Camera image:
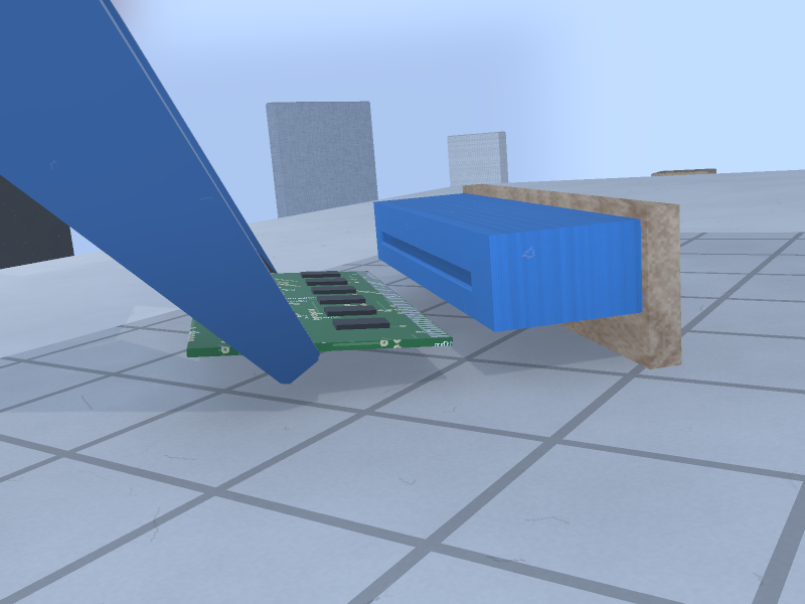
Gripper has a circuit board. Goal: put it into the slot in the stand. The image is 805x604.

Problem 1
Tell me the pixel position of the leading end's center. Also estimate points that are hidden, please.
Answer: (401, 299)

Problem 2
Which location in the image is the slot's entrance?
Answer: (415, 254)

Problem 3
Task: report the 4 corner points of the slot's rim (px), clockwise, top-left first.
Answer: (381, 233), (468, 274), (468, 287), (381, 241)

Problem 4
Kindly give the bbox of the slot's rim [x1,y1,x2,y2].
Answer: [381, 233, 468, 287]

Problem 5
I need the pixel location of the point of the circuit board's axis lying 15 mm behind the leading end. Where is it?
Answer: (339, 301)

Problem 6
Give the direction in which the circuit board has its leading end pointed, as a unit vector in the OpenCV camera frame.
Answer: [0.98, -0.03, 0.21]

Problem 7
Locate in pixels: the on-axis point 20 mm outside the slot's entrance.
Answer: (338, 263)

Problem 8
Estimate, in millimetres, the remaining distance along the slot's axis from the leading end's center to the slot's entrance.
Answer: 6.8 mm

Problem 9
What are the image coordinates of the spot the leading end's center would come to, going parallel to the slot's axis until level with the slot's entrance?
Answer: (428, 296)

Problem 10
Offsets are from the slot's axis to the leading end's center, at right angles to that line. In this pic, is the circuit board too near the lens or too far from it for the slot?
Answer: Too near

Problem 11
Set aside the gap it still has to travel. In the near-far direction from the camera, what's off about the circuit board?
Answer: It's too near the camera.

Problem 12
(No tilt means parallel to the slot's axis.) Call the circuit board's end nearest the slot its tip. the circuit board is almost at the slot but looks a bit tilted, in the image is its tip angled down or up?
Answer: its tip is angled down.

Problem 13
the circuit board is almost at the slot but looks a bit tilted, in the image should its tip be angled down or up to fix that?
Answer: its tip should be angled up.

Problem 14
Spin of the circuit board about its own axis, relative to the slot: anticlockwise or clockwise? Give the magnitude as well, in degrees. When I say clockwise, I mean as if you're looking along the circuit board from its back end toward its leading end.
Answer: 0.0°

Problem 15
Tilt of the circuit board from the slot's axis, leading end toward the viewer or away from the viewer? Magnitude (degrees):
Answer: 0.5° away

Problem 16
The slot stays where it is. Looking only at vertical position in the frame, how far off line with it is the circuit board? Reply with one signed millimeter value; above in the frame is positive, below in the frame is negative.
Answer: -10.7 mm

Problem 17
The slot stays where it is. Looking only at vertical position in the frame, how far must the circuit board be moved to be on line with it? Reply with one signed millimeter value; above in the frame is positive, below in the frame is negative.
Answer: +10.7 mm

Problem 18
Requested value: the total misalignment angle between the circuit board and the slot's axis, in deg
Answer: 5.0
